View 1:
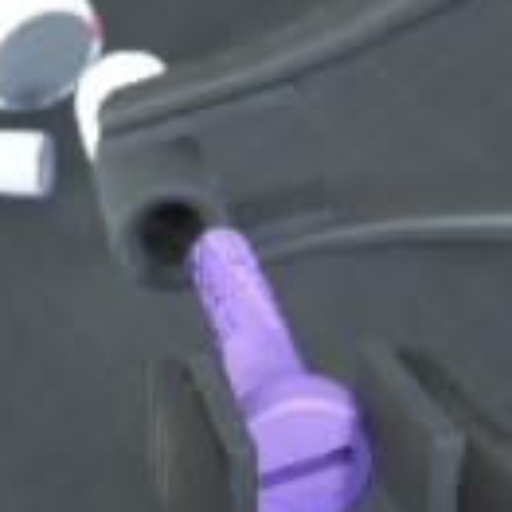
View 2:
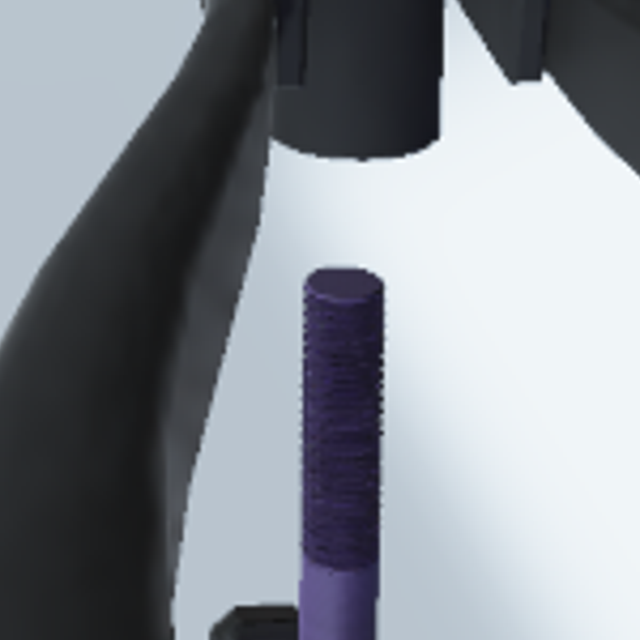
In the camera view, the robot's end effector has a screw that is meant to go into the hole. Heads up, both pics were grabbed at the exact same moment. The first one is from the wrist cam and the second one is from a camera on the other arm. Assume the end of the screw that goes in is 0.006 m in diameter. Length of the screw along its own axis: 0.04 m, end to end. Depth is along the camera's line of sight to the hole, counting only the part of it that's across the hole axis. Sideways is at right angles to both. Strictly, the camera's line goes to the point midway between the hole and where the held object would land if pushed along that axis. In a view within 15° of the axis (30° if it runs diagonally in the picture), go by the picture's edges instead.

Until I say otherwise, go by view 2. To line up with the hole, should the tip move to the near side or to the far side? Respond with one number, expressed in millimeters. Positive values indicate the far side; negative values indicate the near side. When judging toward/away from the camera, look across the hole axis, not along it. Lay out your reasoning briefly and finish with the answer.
View 2: tip at (344, 280), hole at (352, 134)
View 1: tip at (219, 256), hole at (173, 239)
Let g be the gap along the axis, d the offset away from view 2's camera, and s the offset to the right in view 2
s ≈ -0.3 mm
In view 2 it looks 10.5 mm out along the axis: 0.95 g - 0.31 d = 10.5
In view 1 it looks 3.7 mm across the axis (right is positive): -0.98 d + 0.19 s = 3.7
Solving: g = 9.8 mm, d = -3.8 mm
So: 3.8

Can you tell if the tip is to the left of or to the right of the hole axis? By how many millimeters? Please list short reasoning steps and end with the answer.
Tip at (344, 280), hole at (352, 134)
Gap along the axis ≈ 9.8 mm
Pushed straight in, it lands at (346, 151)
Its miss has a component of 4.9 px left
Scale that way ≈ 14.21 px/mm
Offset = 4.9 / 14.21 = 0.3 mm
So: 0.3 mm left

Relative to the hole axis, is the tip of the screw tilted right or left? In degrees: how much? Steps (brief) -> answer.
Tip at (344, 280)
20 mm back along its center line: (340, 533)
If it were straight, that would be at (340, 533)
The difference has a component of 0.0 px right
At about 13.75 px/mm, that's 0.0 / 13.75 = 0.0 mm
Its tail end leans asin(0.0 / 20) = 0° that way
So: 0°
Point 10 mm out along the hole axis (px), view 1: (186, 279)
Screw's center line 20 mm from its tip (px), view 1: (255, 347)
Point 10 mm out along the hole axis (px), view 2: (349, 263)
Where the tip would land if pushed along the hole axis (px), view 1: (204, 218)

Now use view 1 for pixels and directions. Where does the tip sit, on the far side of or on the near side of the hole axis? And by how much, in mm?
1.0 mm to the near side

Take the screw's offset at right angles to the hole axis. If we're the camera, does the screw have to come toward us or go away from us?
away from us
